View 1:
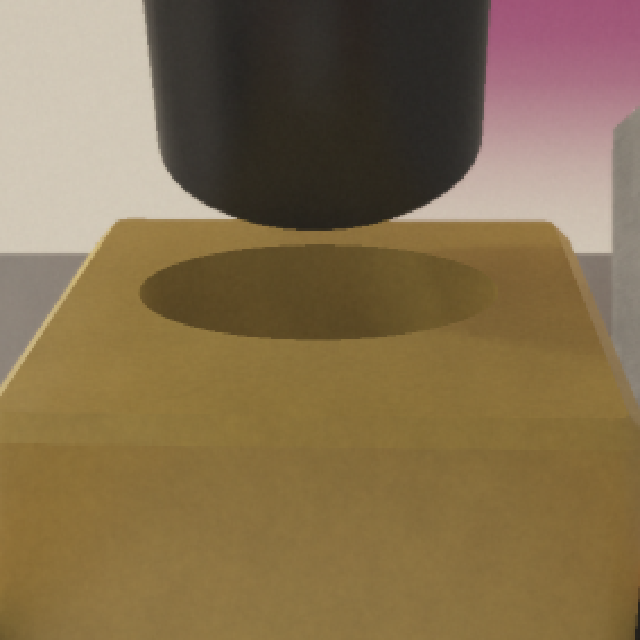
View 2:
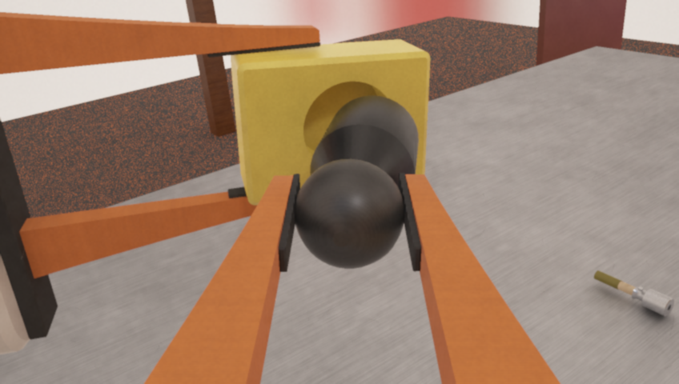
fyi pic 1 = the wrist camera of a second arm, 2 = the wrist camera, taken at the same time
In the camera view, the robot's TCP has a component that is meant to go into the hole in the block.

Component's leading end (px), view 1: [319, 136]
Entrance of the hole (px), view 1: [318, 287]
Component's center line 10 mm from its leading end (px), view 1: [317, 28]
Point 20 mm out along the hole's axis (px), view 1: [318, 42]
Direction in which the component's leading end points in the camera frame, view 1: [0.03, 0.68, 0.73]
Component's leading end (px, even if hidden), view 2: [373, 139]
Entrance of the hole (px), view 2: [350, 128]
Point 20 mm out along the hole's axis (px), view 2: [368, 149]
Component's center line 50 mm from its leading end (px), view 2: [349, 212]
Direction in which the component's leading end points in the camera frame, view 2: [0.15, -0.40, 0.91]
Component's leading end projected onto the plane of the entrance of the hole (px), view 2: [361, 127]
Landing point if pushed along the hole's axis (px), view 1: [319, 275]
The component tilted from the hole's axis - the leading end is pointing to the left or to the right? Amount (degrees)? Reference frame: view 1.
Right, 1.1°
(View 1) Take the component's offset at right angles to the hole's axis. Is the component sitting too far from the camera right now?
Yes
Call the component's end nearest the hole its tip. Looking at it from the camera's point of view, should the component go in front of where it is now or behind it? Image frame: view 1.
front
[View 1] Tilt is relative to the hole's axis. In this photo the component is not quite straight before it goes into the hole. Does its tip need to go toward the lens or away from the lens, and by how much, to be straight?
Toward the lens, 23.5°
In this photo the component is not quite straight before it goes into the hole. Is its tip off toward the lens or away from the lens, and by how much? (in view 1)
Away from the lens, 23.5°
